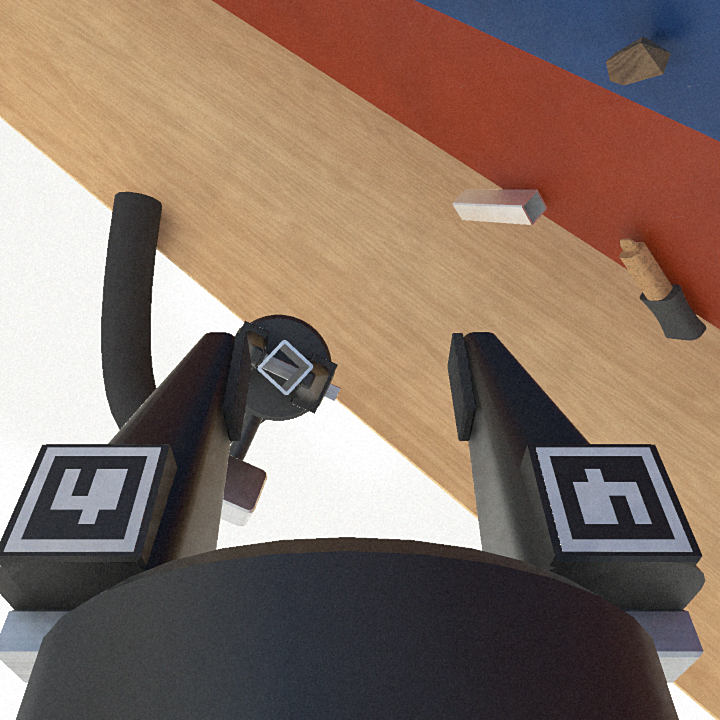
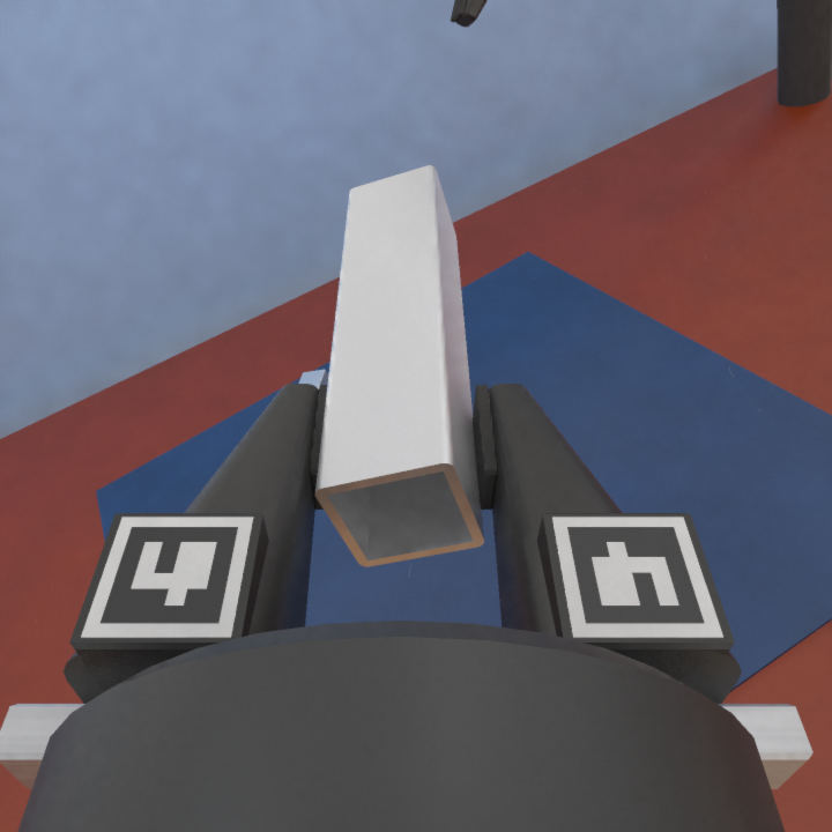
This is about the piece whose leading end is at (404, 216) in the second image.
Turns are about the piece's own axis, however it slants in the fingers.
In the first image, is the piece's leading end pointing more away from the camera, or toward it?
toward

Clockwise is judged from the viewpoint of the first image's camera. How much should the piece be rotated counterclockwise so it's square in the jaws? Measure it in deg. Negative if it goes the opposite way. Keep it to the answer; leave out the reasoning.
18

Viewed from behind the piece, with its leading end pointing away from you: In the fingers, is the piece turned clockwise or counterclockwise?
counterclockwise
